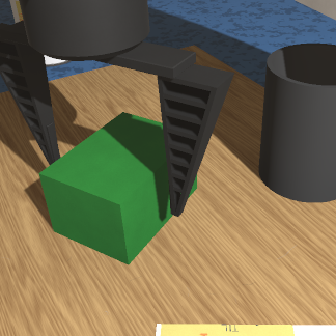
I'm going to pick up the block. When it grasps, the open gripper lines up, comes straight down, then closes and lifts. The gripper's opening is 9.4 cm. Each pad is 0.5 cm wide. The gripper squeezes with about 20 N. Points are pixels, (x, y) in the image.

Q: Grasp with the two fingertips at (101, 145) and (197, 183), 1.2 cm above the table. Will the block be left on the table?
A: No
